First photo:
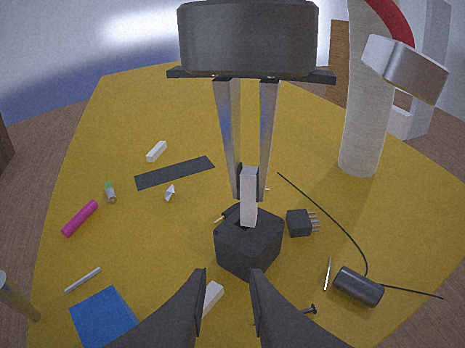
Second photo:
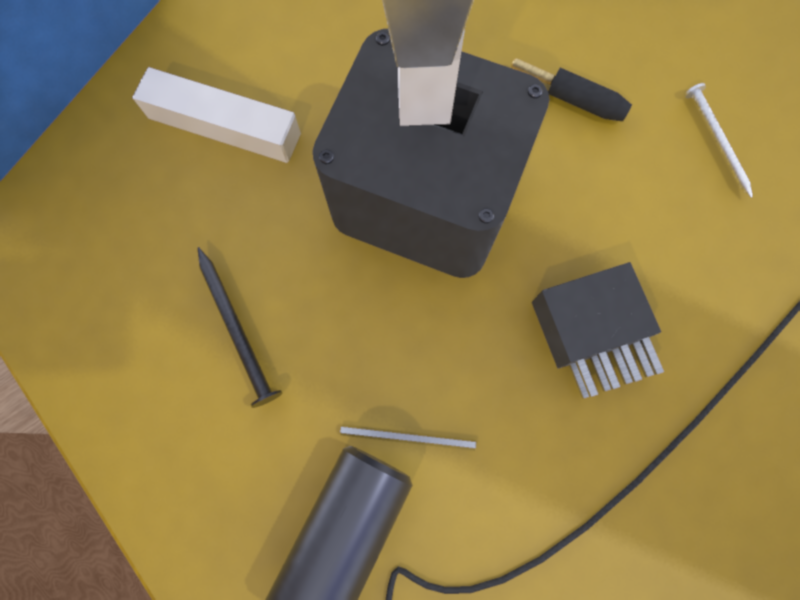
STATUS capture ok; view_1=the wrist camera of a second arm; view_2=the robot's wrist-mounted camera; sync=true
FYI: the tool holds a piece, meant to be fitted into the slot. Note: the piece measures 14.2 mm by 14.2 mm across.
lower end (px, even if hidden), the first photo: x=248, y=222
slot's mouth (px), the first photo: x=244, y=222
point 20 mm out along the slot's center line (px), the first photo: x=244, y=208
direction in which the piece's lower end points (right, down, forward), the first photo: [0.03, 0.82, 0.57]
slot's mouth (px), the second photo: x=448, y=104
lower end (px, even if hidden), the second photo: x=423, y=104
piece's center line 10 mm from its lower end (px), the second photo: x=425, y=83
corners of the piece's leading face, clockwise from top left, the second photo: x=400, y=85, x=444, y=83, x=446, y=122, x=402, y=124
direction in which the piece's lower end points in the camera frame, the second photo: [0.00, 0.24, 0.97]
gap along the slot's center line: 11.0 mm
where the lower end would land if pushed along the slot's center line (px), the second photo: x=422, y=124
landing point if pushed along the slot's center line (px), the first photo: x=248, y=229

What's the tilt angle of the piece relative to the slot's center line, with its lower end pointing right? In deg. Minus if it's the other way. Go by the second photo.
0

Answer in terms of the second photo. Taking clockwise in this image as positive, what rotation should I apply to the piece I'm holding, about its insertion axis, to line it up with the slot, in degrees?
+24°

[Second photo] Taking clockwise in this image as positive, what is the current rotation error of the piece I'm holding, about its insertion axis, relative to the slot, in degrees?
-24°

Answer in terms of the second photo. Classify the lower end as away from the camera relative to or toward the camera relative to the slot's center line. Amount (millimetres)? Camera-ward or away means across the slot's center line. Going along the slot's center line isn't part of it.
7.7 mm toward

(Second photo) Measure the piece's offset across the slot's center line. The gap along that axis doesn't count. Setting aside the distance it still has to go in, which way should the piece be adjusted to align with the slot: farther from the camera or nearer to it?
Farther
